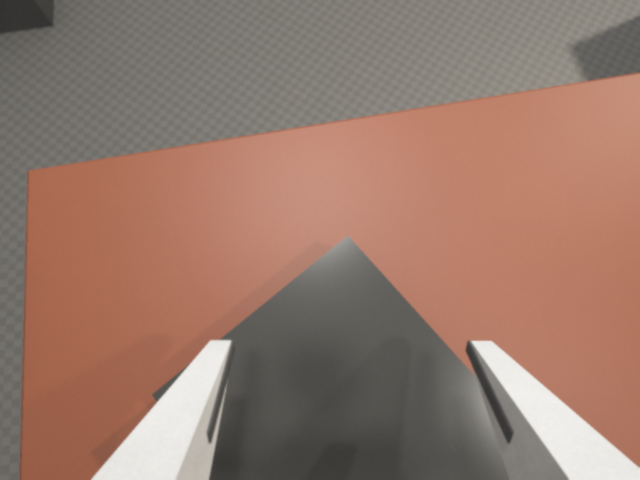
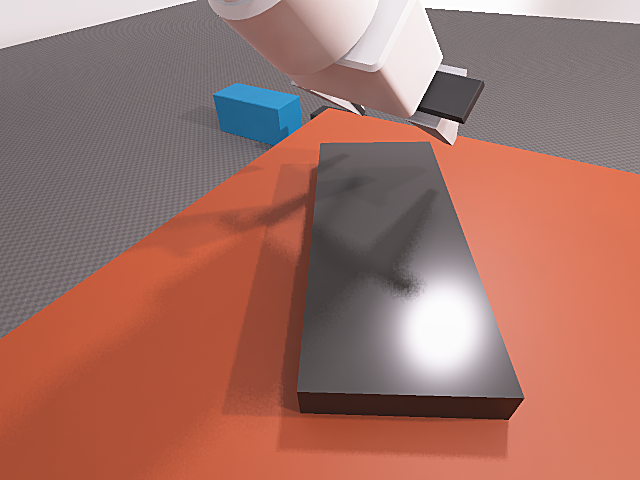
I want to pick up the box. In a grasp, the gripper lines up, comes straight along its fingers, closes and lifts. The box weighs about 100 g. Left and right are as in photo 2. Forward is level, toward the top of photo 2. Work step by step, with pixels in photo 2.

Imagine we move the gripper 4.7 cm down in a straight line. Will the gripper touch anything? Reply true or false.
Path of the gripper's tip: [402, 126] to [395, 181]
Height above the table: 5.0 cm to 0.2 cm
After 2.8 cm, a finger hits the box at [361, 148].
Answer: true
